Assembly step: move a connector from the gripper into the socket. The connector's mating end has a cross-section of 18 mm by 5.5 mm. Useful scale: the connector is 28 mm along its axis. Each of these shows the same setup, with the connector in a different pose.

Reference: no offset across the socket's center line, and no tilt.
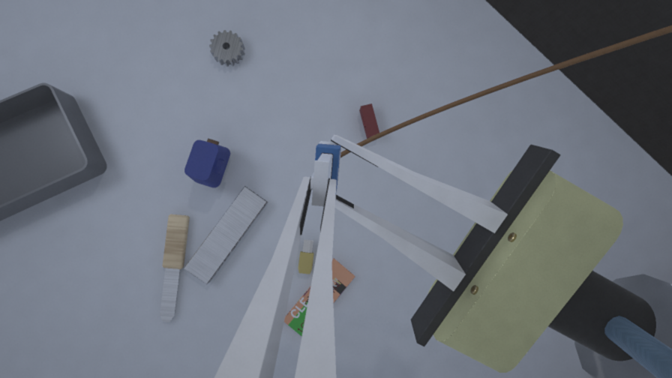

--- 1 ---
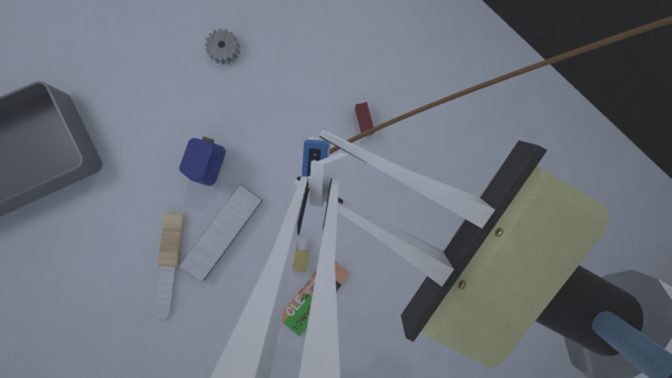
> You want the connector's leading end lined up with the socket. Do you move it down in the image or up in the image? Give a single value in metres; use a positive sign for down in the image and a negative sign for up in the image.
-0.0015
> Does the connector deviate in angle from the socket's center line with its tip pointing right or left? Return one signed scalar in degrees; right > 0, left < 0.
+22
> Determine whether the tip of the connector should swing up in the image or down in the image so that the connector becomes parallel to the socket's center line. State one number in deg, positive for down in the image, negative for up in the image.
+2
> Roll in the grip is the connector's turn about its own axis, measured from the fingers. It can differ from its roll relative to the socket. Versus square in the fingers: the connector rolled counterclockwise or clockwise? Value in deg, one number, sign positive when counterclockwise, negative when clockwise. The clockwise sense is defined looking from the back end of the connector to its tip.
+1
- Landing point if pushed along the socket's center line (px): [343, 169]
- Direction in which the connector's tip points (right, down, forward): [0.41, -0.25, 0.88]

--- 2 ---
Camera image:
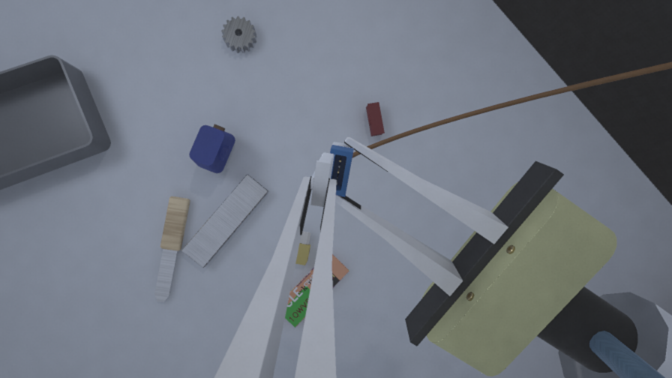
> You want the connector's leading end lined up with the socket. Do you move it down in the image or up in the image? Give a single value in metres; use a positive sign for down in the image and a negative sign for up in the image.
+0.0024
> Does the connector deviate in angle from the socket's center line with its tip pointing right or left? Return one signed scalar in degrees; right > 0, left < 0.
0
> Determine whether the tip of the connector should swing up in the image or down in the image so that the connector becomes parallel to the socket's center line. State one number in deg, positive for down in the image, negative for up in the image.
0
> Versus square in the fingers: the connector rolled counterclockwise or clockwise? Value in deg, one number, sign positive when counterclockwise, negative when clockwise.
-4
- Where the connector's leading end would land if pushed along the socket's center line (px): [327, 168]
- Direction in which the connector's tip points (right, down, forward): [0.05, -0.26, 0.97]

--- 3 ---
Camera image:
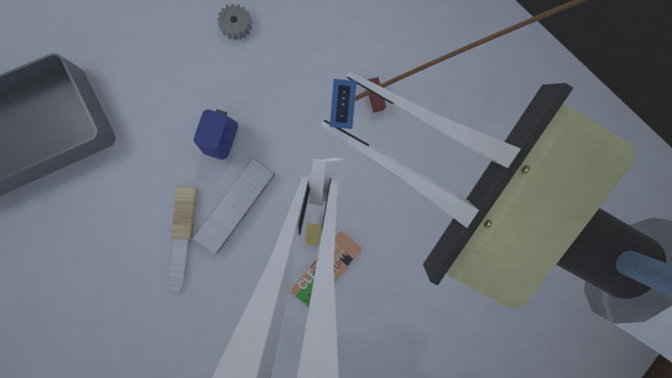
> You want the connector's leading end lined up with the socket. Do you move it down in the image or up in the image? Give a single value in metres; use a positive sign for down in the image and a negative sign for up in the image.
-0.0349
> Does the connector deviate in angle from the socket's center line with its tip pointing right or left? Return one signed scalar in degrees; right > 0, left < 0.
+16
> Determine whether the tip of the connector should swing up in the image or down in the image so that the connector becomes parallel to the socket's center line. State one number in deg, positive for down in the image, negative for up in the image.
-6
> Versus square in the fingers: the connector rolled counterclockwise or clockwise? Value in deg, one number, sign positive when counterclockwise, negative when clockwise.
-1
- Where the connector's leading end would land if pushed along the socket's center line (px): [339, 171]
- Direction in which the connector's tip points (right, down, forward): [0.31, -0.13, 0.94]

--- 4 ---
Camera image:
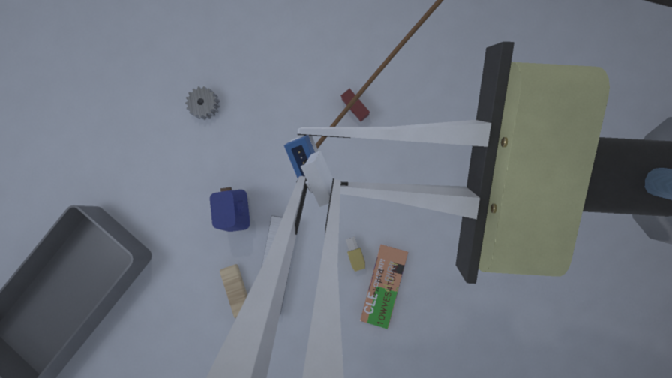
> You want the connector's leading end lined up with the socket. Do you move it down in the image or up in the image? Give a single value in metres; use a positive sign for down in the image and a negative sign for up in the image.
-0.0016
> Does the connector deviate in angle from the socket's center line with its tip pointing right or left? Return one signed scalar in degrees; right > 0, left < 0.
0
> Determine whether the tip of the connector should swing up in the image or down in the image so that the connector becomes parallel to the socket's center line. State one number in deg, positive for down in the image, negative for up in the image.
+2
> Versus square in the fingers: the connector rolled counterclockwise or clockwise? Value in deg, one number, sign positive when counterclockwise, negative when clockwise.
+28
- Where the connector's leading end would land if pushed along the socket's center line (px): [323, 167]
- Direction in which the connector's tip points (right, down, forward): [0.04, -0.29, 0.96]

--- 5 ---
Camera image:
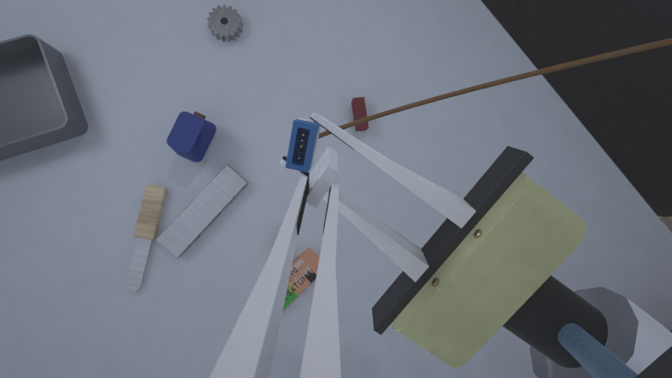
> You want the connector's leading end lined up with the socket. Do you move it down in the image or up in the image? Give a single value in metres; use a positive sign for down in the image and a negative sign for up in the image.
-0.0079
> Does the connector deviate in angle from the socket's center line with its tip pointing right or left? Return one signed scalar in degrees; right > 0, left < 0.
-4
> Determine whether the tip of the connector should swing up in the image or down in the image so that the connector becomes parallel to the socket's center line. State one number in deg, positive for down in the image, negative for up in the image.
+12
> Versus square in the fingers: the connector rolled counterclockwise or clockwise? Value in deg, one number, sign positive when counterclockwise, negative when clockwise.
-28
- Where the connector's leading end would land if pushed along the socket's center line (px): [323, 162]
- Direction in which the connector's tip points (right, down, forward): [-0.03, -0.43, 0.90]

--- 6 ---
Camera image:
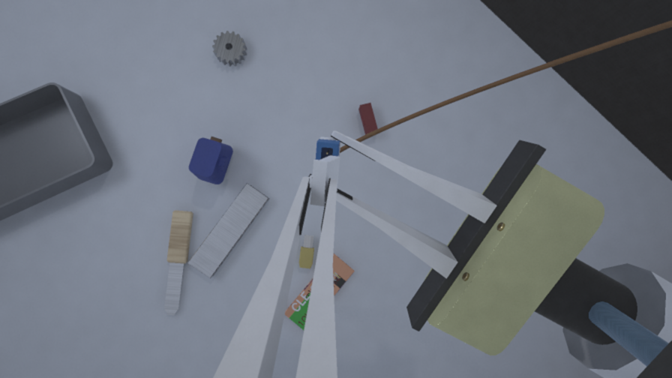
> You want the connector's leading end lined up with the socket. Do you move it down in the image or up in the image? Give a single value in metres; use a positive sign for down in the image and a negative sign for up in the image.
-0.0021
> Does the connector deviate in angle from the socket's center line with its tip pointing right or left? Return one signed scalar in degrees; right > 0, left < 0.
+9
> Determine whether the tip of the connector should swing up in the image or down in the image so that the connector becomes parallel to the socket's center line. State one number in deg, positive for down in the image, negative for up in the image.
-3
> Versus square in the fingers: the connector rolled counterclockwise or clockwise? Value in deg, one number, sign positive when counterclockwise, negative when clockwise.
0
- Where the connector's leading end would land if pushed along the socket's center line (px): [334, 168]
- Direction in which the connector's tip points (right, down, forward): [0.20, -0.18, 0.96]

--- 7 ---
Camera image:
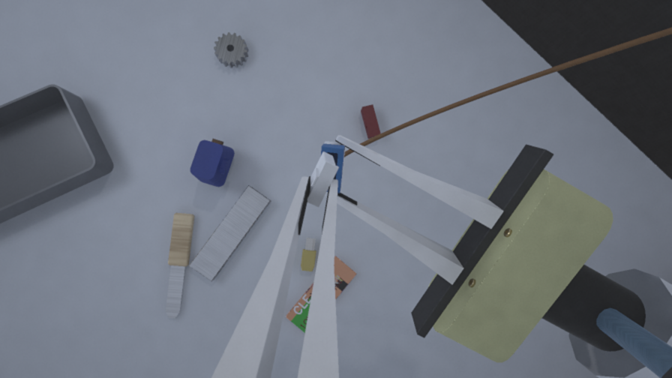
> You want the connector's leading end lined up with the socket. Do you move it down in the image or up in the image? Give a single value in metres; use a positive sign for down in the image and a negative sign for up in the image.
+0.0022
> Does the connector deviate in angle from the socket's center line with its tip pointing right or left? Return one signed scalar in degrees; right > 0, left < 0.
-7
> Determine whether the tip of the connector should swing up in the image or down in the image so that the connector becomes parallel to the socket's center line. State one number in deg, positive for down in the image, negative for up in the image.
+3
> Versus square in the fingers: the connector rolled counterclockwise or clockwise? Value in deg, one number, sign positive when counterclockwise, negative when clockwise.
-22
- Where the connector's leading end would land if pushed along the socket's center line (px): [322, 166]
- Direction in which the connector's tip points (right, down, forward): [-0.09, -0.28, 0.96]
